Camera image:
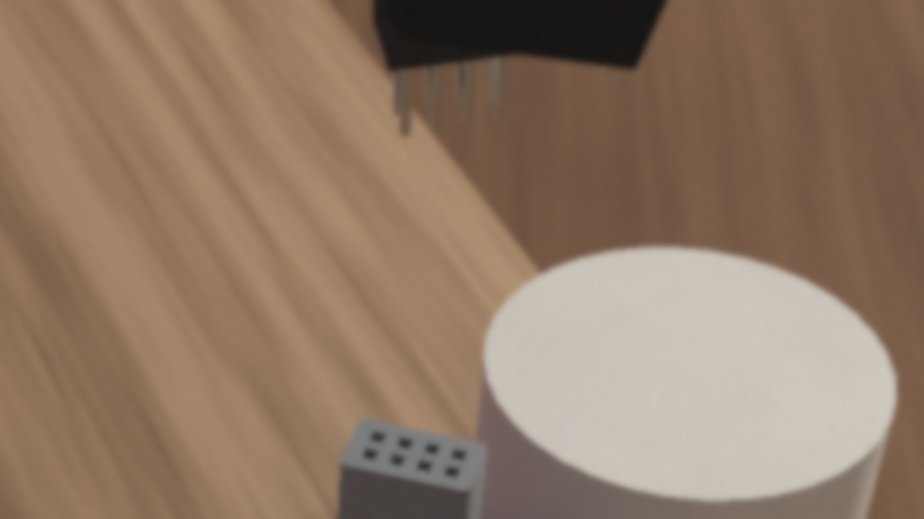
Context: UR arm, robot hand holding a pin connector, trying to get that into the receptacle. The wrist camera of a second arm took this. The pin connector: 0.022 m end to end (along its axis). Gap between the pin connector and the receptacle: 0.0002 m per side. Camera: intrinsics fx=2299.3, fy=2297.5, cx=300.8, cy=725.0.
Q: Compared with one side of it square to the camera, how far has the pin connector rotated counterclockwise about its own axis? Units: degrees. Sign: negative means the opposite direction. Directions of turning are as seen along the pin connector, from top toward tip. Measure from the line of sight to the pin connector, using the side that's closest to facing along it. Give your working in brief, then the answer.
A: Across its tip, its midline runs from x=397, y=123 to x=500, y=110
Square to the camera, that would run from x=396, y=115 to x=502, y=118
So it's rolled about 14° counterclockwise
Answer: 14

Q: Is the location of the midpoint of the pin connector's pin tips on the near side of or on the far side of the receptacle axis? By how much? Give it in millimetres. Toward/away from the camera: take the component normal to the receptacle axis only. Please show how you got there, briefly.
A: Tip at x=449, y=116, receptacle at x=414, y=454
Gap along the axis ≈ 34.6 mm
Pushed straight in, it lands at x=422, y=456
Its miss has a component of 1.5 px to the near side
Scale that way ≈ 7.08 px/mm
Offset = 1.5 / 7.08 = 0.2 mm
Answer: Near side, 0.2 mm

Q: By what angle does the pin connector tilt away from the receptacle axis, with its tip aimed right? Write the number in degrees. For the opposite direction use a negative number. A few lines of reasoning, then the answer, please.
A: Tip at x=449, y=116
10 mm back along its center line: x=453, y=11
If it were straight, that would be at x=458, y=0
The difference has a component of 4.0 px left
At about 13.2 px/mm, that's 4.0 / 13.2 = 0.3 mm
Its top leans asin(0.3 / 10) = 2° that way, so its tip points right
Answer: 2

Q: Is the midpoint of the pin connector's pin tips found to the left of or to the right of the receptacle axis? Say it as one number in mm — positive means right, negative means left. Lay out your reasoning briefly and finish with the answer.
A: Tip at x=449, y=116, receptacle at x=414, y=454
Gap along the axis ≈ 34.6 mm
Pushed straight in, it lands at x=422, y=456
Its miss has a component of 8.9 px right
Scale that way ≈ 11.11 px/mm
Offset = 8.9 / 11.11 = 0.8 mm
Answer: 0.8

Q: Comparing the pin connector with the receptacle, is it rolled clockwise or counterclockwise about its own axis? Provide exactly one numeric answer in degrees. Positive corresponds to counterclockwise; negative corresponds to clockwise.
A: 27

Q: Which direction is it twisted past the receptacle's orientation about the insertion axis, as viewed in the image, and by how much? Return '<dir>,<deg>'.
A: counterclockwise,27

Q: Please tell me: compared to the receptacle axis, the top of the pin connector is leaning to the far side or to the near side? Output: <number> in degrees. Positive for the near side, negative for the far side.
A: 8

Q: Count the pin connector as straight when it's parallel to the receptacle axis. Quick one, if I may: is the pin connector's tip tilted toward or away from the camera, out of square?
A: Away

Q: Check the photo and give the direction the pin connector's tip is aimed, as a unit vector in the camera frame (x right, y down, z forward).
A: [0.02, 0.59, 0.81]

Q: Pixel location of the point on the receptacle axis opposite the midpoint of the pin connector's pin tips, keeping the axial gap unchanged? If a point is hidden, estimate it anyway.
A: x=439, y=114
